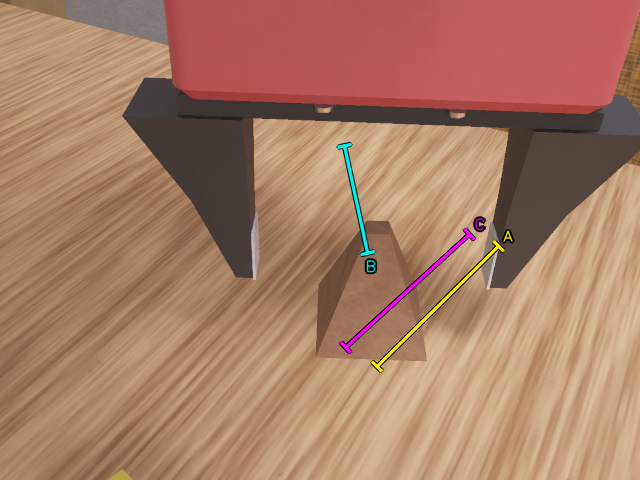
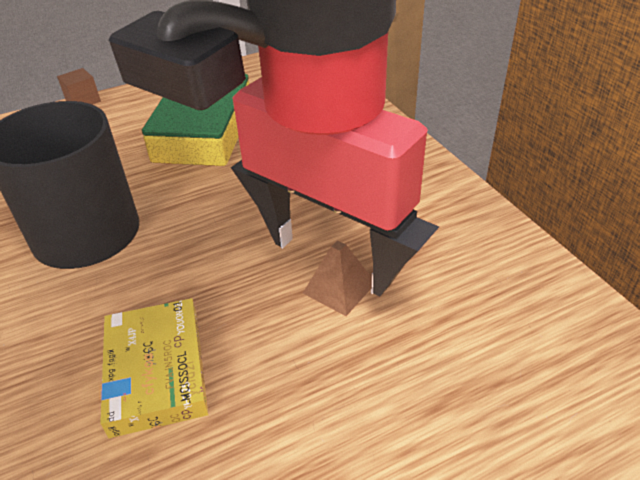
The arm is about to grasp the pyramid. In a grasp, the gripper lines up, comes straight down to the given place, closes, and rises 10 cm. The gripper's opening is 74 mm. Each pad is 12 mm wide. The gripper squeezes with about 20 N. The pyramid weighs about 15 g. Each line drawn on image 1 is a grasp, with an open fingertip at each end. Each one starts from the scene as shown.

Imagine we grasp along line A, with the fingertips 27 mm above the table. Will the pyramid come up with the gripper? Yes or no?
No

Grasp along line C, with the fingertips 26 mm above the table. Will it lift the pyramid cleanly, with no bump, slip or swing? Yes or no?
No

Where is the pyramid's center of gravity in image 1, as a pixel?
(371, 294)
